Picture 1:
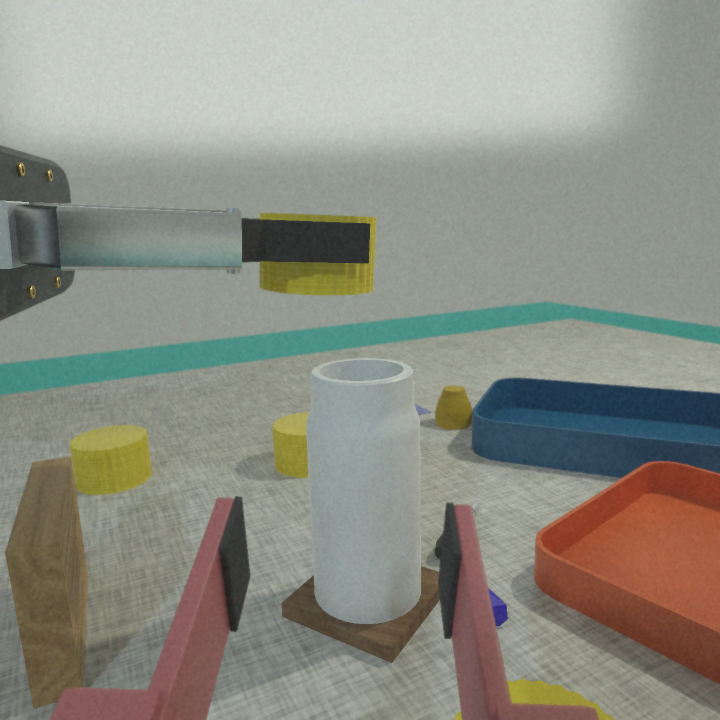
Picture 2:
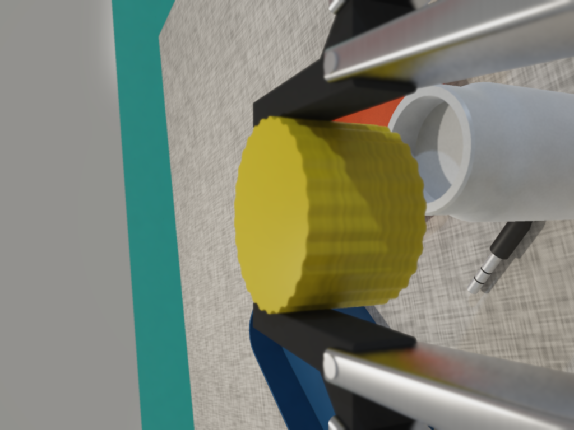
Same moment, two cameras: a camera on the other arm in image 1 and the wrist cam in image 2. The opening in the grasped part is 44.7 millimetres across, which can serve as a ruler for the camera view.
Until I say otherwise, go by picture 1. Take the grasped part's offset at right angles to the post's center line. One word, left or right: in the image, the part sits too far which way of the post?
left

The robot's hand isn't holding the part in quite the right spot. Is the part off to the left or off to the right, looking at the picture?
It's off to the left.

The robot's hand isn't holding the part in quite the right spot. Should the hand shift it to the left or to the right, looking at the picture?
It should shift it to the right.

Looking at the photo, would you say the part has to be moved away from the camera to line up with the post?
No

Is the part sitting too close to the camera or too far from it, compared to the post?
Too far

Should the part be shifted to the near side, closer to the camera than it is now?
Yes

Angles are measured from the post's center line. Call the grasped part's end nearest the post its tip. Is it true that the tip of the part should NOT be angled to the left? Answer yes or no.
yes

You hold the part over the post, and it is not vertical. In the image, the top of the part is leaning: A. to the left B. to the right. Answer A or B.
B
